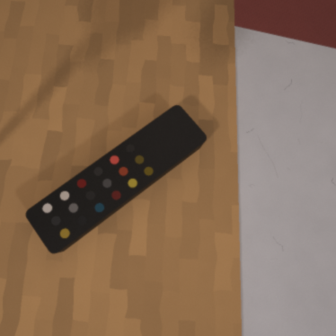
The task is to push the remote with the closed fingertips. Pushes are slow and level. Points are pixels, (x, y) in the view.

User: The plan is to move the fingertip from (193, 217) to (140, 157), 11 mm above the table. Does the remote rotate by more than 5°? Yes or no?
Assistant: Yes
